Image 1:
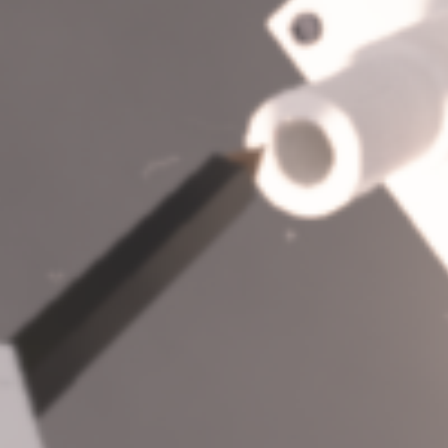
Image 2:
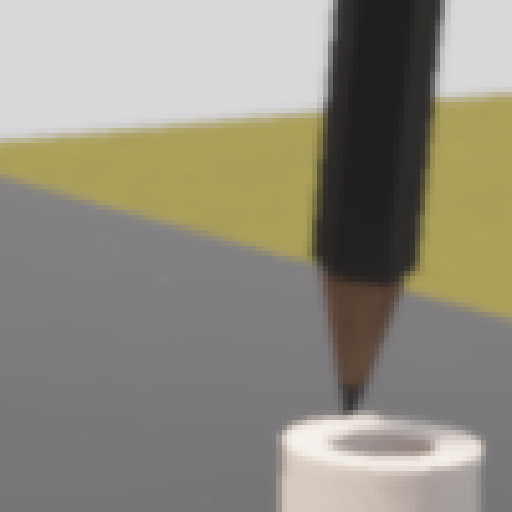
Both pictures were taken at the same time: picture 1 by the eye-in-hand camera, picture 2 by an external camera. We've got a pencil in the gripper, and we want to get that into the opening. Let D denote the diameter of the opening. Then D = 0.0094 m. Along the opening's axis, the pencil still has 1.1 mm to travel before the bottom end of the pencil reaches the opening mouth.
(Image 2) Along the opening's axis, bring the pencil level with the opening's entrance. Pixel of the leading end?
(349, 428)

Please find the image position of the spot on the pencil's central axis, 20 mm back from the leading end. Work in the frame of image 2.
(371, 189)

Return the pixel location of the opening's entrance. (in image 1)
(302, 154)

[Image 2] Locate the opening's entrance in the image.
(382, 442)

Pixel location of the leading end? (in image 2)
(349, 415)

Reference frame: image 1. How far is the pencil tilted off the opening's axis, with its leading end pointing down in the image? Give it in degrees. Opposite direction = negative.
-10

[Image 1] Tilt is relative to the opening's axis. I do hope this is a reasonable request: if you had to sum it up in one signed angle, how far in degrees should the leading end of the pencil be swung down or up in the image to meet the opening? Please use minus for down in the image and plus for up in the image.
-10°

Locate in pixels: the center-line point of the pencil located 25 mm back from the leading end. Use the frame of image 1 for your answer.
(186, 221)

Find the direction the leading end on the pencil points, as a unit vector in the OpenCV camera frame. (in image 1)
[0.53, -0.47, 0.70]

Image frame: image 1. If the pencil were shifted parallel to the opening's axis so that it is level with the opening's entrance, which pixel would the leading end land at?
(269, 144)

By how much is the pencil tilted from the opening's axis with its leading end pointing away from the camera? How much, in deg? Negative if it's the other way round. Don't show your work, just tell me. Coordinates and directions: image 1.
7

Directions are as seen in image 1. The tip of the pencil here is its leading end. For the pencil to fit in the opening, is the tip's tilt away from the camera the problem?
Yes

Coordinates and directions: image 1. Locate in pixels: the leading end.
(264, 146)

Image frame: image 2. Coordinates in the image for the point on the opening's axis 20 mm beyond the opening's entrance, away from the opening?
(392, 199)

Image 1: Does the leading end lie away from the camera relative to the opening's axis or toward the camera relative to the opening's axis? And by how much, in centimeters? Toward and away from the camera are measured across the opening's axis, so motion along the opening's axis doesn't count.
0.4 cm away

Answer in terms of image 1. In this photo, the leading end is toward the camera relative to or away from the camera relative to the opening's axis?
away

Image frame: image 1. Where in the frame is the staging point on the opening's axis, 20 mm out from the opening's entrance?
(215, 196)

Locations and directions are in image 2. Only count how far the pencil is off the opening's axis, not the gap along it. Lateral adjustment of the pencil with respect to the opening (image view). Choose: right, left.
Right

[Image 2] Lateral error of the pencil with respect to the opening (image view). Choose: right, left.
Left
